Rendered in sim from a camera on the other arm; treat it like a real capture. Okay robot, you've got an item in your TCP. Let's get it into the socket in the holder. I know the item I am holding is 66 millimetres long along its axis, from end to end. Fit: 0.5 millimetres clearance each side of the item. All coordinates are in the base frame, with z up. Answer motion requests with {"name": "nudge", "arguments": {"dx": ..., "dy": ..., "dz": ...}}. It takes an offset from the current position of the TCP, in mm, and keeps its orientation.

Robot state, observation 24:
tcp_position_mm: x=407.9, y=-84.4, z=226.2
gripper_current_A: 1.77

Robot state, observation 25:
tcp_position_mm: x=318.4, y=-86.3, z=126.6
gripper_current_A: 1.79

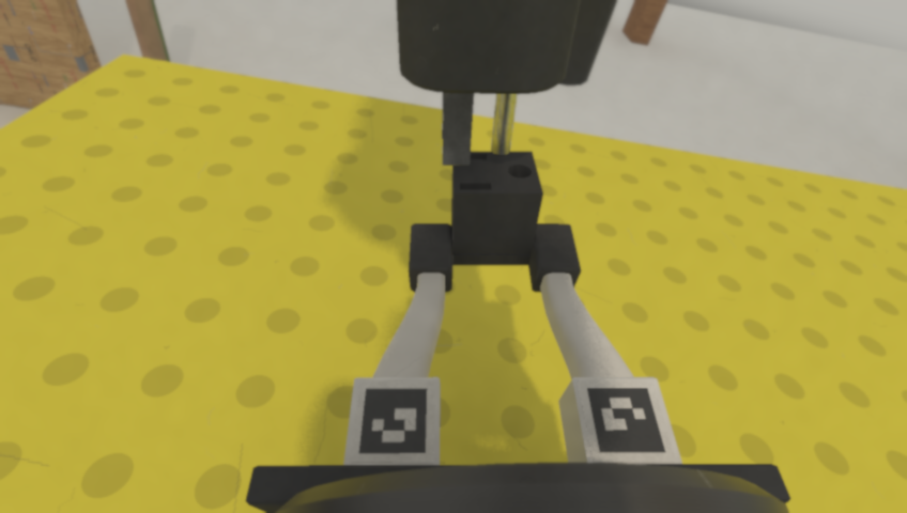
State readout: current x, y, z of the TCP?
x=318.4, y=-86.3, z=126.6
